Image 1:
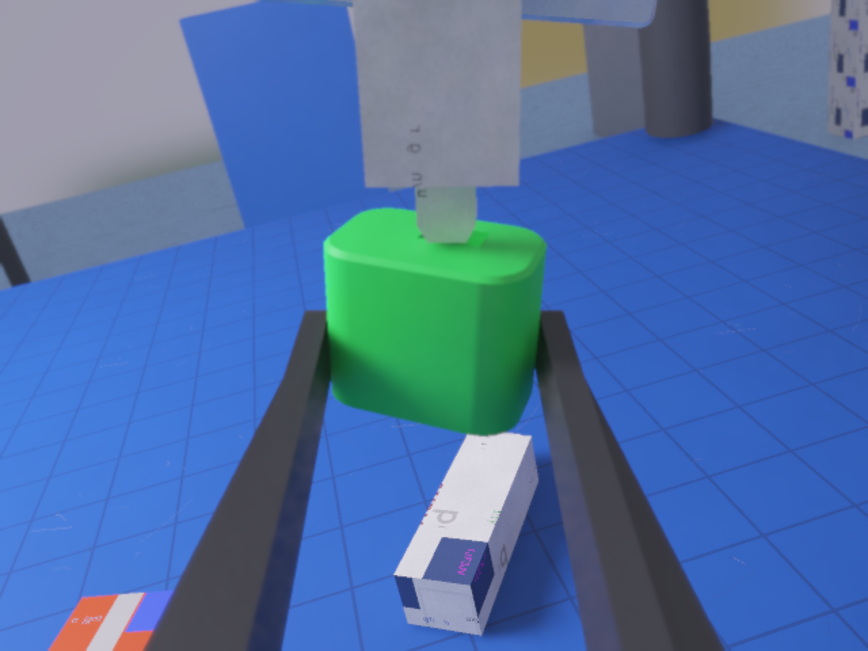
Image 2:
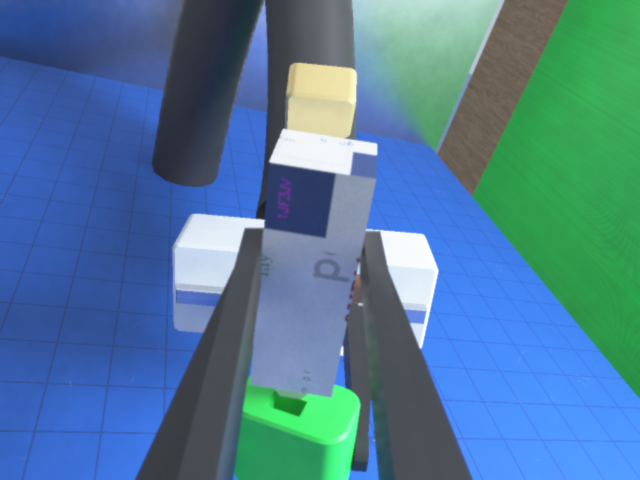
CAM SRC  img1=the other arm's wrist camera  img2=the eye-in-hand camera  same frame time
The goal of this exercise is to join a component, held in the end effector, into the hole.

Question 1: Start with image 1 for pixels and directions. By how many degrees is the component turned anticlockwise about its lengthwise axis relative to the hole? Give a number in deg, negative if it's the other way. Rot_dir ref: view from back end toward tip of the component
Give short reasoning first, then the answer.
Across its tip, its midline runs from (428, 239) to (466, 238)
Matched to the hole, that would run from (429, 237) to (465, 240)
So it's rolled about 15° anticlockwise
Answer: 15

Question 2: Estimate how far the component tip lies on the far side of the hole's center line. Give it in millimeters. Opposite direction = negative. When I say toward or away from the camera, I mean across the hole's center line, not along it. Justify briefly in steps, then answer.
Image 1: tip at (447, 239), hole at (454, 235)
Image 2: tip at (291, 392), hole at (286, 403)
Let g be the gap along the axis, d the offset away from image 1's camera, and s the offset to the right in image 1
s ≈ -1.2 mm
In image 1 it looks -0.7 mm out along the axis: 0.93 g + 0.38 d = -0.7
In image 2 it looks 3.5 mm out along the axis: 0.71 g - 0.71 d + 0.03 s = 3.5
Solving: g = 0.9 mm, d = -4.1 mm
Answer: -4.1

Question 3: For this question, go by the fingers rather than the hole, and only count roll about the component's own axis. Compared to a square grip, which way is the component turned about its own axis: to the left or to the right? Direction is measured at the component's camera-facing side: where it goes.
left

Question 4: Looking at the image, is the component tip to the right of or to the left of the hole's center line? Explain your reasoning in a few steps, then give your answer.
Tip at (447, 239), hole at (454, 235)
Gap along the axis ≈ 0.9 mm
Pushed straight in, it lands at (447, 243)
Its miss has a component of 6.4 px to the left
Scale that way ≈ 5.41 px/mm
Offset = 6.4 / 5.41 = 1.2 mm
Answer: left

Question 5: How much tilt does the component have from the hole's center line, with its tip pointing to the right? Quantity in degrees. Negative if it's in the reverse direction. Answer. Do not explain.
3

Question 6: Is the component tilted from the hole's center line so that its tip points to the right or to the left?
right

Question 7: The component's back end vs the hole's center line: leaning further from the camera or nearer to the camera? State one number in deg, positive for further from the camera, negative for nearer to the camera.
4

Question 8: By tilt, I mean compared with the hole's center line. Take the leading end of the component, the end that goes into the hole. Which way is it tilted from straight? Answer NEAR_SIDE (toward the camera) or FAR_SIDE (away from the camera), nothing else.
NEAR_SIDE
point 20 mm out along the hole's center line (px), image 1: (457, 128)
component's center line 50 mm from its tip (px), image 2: (309, 271)
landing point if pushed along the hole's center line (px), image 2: (291, 394)
